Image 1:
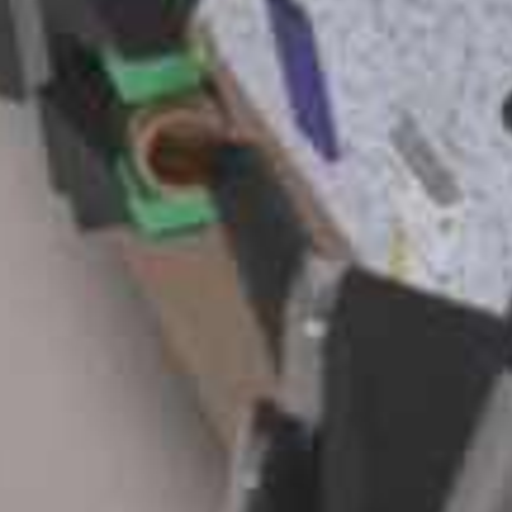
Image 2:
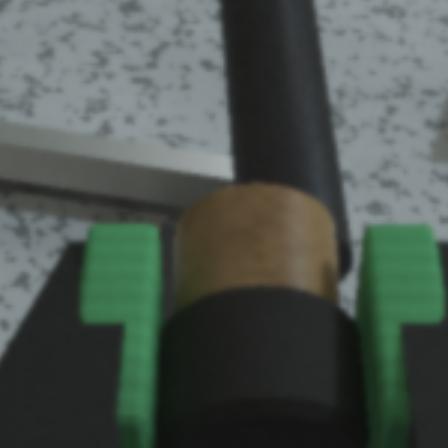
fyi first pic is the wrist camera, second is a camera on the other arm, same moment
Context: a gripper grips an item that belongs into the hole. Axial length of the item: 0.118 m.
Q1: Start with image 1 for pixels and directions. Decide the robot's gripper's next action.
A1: Swing the item's rear end 2.2° away from the viewer, pivoting on its tip. Move the item 7.2 mm to the left and 5.9 mm toward the viewer. Then slide it straight in.
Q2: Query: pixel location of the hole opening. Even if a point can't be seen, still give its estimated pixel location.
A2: [184, 153]
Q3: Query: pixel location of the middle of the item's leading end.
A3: [238, 173]
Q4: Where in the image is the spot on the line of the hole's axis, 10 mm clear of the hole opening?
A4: [191, 177]
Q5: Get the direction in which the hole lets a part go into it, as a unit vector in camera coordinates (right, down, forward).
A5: [-0.19, -0.32, 0.93]
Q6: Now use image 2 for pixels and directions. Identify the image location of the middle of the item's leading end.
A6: [297, 265]
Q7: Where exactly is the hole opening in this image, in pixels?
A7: [254, 231]
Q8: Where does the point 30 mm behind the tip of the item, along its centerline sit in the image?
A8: [273, 60]
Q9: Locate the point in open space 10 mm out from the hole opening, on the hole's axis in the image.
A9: [251, 152]
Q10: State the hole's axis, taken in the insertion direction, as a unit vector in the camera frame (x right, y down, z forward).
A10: [0.02, 0.81, -0.59]
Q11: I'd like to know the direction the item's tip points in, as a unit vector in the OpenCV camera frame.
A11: [0.06, 0.80, -0.60]
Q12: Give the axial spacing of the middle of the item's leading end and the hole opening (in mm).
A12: 1.4 mm
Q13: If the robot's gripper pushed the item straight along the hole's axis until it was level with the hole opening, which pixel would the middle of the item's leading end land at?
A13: [297, 276]
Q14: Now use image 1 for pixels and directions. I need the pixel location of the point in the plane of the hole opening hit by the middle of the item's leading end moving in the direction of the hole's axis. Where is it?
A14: [236, 170]
